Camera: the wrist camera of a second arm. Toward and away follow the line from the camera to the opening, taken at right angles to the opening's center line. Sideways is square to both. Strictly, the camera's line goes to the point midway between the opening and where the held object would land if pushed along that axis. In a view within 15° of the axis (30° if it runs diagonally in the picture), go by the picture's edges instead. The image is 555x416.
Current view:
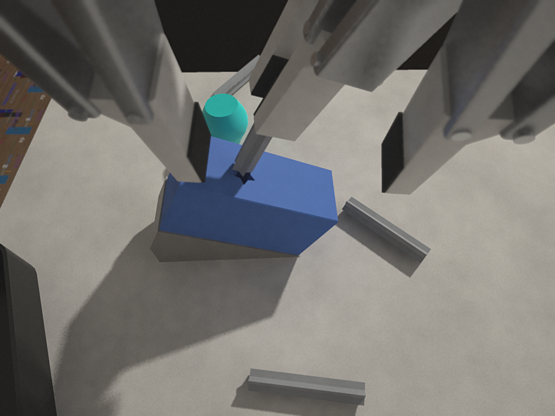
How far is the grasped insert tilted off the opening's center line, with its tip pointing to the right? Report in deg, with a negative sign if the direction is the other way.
+3
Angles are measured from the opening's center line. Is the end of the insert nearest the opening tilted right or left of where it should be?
right
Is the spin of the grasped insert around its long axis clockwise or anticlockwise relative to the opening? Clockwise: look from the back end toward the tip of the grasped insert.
anticlockwise
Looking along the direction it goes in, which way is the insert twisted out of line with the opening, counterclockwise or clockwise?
It's twisted 8° counterclockwise out of line.
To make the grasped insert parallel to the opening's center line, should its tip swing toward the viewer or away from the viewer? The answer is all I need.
away
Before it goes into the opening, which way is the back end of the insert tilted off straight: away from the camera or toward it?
The back end is tilted 5° away from the camera.
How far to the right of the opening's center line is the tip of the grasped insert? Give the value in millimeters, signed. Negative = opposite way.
-3.1
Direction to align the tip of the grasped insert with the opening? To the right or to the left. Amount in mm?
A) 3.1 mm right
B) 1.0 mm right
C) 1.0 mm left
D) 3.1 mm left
A
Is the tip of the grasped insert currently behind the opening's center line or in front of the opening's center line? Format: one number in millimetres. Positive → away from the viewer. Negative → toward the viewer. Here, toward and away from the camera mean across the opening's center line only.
+1.3
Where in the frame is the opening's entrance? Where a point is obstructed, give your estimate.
[244, 174]
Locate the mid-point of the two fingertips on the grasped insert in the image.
[271, 109]
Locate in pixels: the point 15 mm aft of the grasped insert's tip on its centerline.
[251, 149]
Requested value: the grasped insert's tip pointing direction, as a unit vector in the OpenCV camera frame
[-0.42, 0.56, 0.71]
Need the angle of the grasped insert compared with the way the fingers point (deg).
8 degrees
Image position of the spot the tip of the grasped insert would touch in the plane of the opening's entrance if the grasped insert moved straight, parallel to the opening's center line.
[240, 170]
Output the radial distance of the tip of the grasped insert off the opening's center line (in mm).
3.4 mm
